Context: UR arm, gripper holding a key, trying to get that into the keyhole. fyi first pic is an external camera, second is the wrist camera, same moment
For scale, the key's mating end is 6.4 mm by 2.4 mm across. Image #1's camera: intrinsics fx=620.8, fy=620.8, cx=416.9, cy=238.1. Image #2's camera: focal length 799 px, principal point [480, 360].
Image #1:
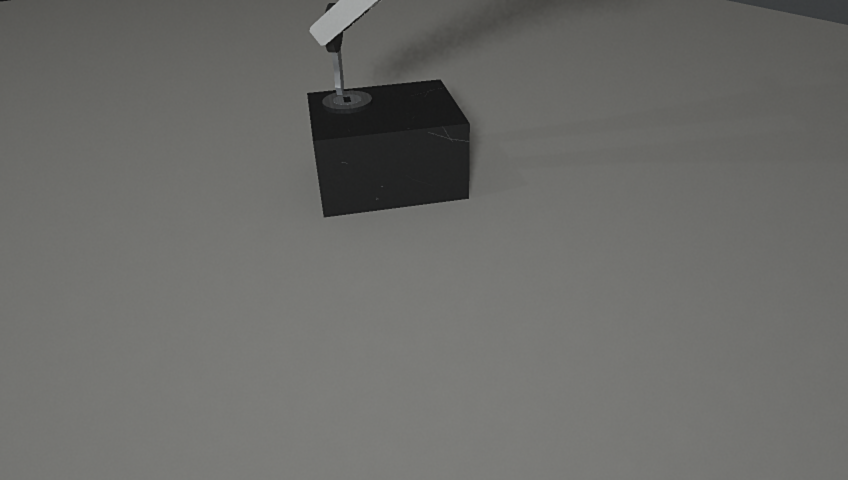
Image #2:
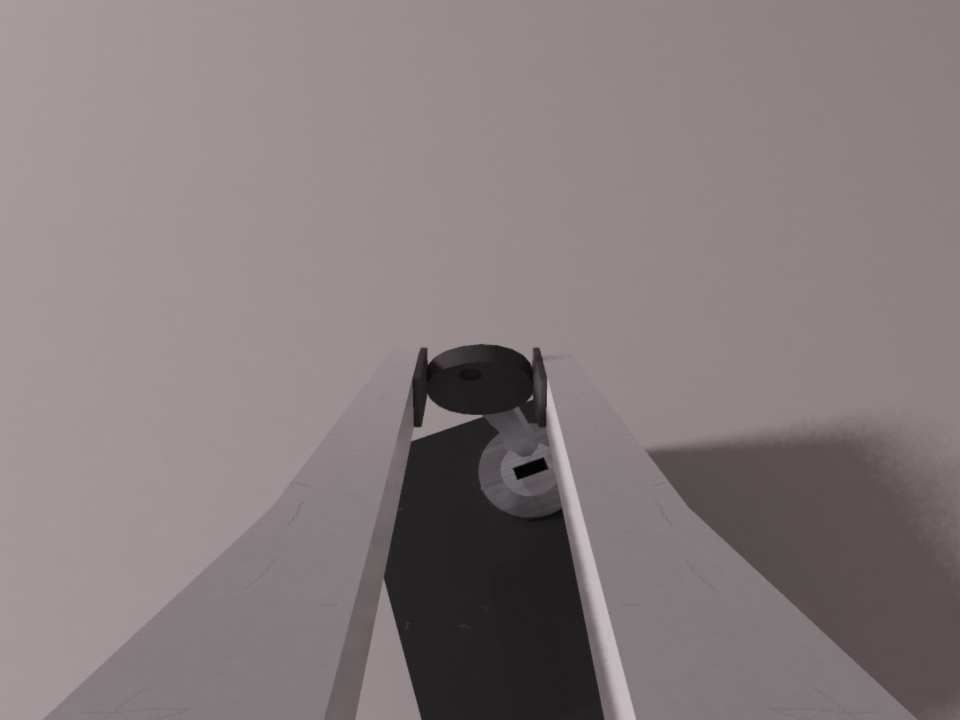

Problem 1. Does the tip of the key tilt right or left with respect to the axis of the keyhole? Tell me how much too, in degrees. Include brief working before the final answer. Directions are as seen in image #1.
Tip at [340, 93]
30 mm back along its center line: [333, 28]
If it were straight, that would be at [332, 22]
The difference has a component of 0.9 px right
At about 2.51 px/mm, that's 0.9 / 2.51 = 0.4 mm
Its rear end leans asin(0.4 / 30) = 1° that way, so its tip points left
=> left, 1°
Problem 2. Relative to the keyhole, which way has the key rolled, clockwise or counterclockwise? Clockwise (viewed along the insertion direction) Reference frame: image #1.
clockwise
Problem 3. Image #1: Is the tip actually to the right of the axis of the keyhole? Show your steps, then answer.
Tip at [340, 93], keyhole at [347, 99]
Gap along the axis ≈ 2.9 mm
Pushed straight in, it lands at [341, 100]
Its miss has a component of 6.1 px left
Scale that way ≈ 2.31 px/mm
Offset = 6.1 / 2.31 = 2.6 mm
=> no
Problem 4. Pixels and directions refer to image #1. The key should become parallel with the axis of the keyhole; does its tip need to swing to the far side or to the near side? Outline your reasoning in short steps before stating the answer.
Tip at [340, 93]
30 mm back along its center line: [333, 28]
If it were straight, that would be at [332, 22]
The difference has a component of 4.2 px to the near side
At about 0.66 px/mm, that's 4.2 / 0.66 = 6.4 mm
Its rear end leans asin(6.4 / 30) = 12° that way, so its tip points to the far side
=> near side
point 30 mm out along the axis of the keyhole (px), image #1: [339, 29]
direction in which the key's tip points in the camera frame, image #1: [0.00, 0.70, 0.72]
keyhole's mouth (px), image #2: [530, 468]
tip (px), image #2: [525, 451]
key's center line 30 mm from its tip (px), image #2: [480, 381]
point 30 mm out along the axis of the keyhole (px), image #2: [520, 388]
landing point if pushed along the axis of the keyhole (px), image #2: [526, 457]
